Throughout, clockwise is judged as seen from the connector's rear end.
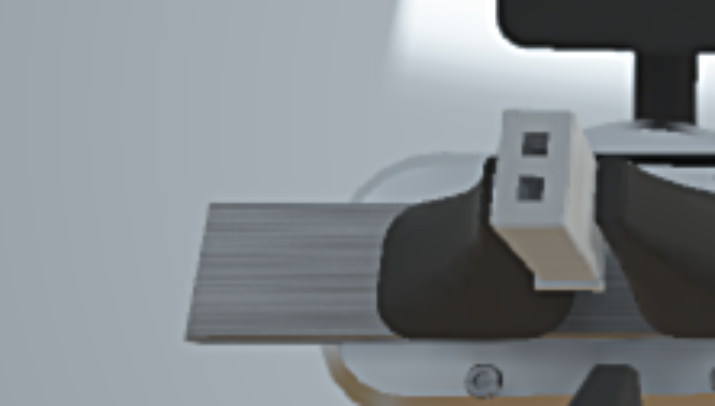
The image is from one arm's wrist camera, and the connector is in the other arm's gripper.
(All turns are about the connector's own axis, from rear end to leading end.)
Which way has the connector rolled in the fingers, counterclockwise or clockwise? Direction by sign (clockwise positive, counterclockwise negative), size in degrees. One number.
-1
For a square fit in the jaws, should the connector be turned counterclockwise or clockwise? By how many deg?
1° clockwise
